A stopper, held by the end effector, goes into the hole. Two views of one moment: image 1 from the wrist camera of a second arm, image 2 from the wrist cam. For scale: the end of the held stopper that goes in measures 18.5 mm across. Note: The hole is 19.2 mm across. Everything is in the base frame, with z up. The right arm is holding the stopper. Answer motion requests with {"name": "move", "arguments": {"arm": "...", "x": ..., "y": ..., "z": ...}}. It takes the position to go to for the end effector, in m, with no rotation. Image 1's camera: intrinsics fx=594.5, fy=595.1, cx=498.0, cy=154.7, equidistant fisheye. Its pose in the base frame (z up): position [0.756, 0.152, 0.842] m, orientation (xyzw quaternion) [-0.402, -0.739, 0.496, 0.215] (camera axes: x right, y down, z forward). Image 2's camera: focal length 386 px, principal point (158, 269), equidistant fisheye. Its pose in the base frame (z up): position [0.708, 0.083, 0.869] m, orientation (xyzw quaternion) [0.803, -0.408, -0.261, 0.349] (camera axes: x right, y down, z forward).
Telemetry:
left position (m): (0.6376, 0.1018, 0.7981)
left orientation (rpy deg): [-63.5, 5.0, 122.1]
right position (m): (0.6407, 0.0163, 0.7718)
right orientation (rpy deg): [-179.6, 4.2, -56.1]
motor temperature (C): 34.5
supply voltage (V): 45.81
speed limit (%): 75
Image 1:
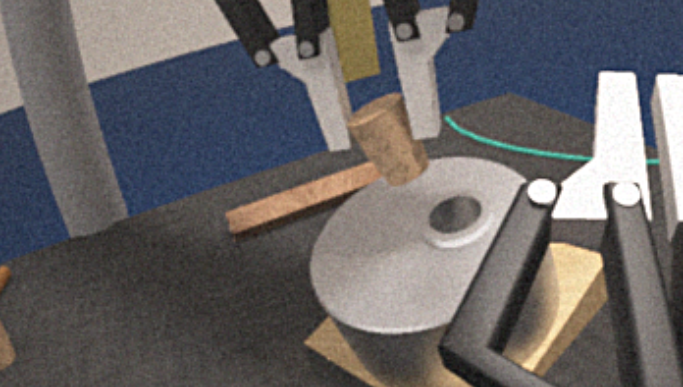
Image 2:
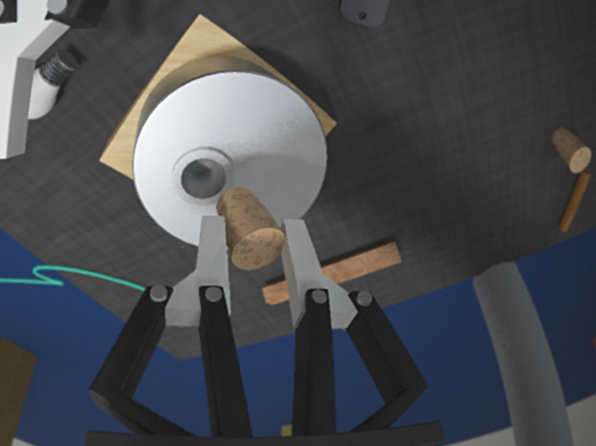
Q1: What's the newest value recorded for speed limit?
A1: 75%

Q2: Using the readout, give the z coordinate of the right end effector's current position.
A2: 0.7718 m
